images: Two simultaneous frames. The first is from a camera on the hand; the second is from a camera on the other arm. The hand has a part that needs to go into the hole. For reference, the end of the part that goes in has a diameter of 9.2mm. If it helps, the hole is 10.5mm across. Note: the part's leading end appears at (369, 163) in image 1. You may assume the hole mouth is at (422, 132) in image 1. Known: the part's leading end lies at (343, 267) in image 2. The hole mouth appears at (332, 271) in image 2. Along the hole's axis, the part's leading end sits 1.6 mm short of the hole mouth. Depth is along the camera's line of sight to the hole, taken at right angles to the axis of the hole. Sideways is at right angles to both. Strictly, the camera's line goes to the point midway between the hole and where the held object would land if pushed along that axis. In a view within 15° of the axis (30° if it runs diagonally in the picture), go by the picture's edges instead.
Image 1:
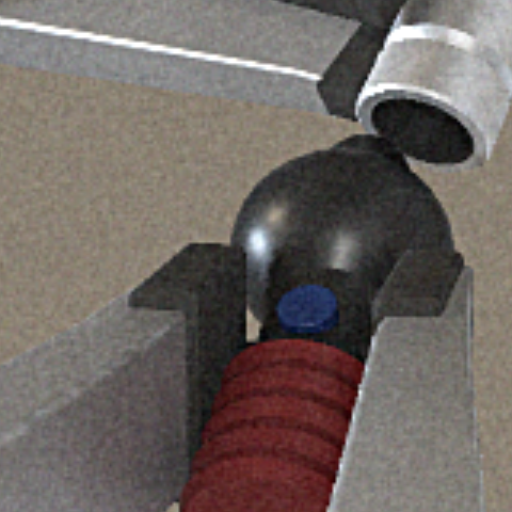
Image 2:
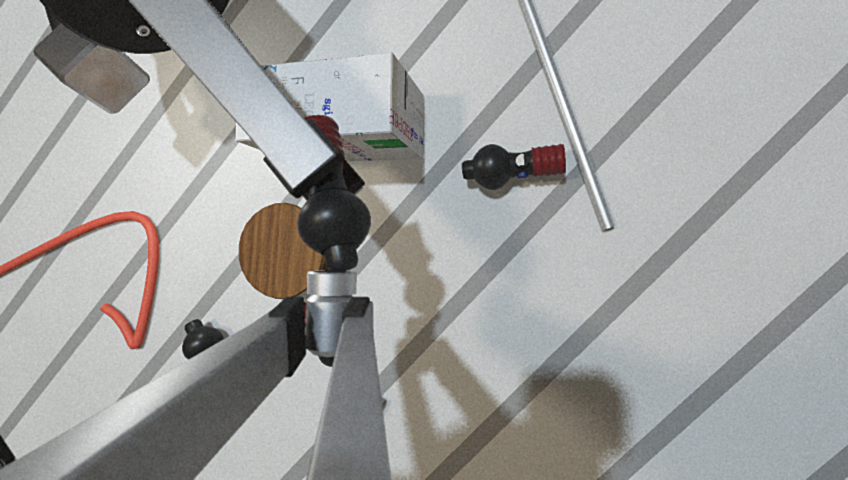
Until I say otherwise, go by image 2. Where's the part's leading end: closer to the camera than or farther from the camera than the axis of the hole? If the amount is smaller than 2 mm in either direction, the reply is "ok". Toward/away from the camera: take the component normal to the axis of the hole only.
Closer
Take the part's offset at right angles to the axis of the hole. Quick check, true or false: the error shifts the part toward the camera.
True
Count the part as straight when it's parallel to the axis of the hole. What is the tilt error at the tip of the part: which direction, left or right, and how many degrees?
Right, 11.8°
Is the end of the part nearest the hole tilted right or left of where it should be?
right
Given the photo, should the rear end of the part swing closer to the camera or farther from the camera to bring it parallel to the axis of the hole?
Closer
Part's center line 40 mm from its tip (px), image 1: (282, 468)
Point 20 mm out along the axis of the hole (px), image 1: (349, 301)
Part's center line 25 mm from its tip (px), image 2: (327, 188)
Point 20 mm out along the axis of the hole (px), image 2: (334, 204)
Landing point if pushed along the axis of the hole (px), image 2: (343, 273)
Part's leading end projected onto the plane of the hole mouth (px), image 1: (374, 151)
